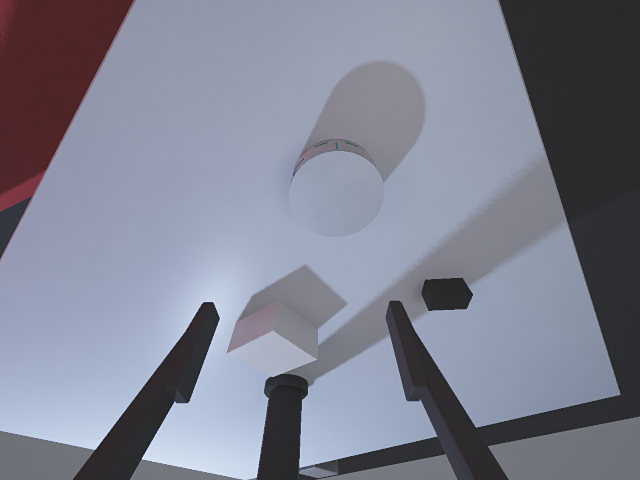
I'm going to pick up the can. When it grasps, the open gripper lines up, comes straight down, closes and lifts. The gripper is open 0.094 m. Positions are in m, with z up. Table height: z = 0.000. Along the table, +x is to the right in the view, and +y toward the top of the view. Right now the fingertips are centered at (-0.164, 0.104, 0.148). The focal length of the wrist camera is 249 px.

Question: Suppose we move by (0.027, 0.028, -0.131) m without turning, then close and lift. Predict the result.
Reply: It's held firmly, and lifts cleanly.

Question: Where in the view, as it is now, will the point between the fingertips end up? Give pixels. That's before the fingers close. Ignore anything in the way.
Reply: (338, 170)

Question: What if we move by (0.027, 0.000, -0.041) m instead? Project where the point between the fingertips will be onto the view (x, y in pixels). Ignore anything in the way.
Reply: (344, 260)

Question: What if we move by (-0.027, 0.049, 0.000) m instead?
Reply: (235, 238)

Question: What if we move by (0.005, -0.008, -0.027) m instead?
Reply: (312, 283)

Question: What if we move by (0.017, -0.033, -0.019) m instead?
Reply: (329, 316)

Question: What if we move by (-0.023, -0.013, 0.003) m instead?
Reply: (262, 329)

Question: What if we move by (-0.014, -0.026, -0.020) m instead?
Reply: (285, 310)

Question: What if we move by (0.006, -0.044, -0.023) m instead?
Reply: (314, 321)

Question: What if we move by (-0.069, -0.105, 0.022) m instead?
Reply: (212, 423)
